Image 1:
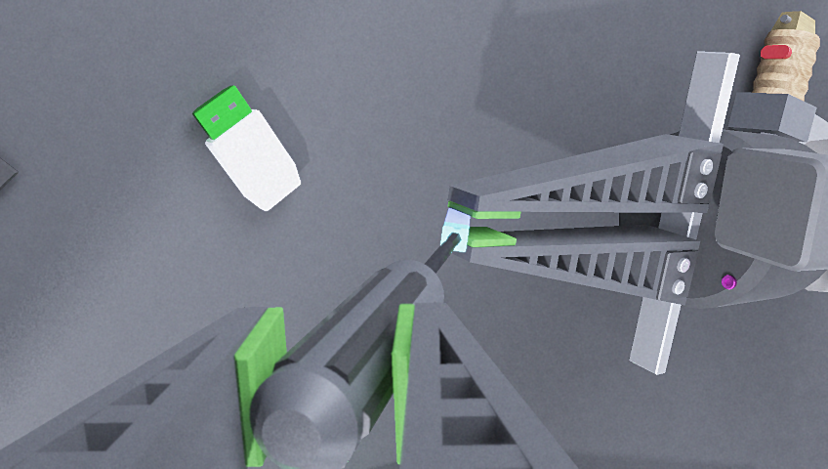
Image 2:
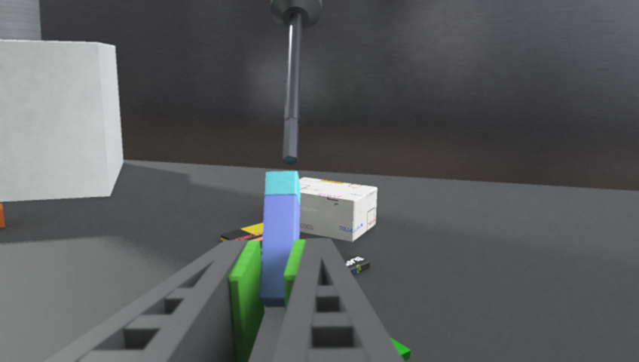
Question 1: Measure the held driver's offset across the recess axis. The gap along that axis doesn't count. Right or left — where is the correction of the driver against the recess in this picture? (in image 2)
Left
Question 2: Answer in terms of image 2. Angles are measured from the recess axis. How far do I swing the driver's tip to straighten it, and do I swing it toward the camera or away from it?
8°, away from the camera
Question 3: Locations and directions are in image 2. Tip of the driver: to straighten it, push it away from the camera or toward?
Away
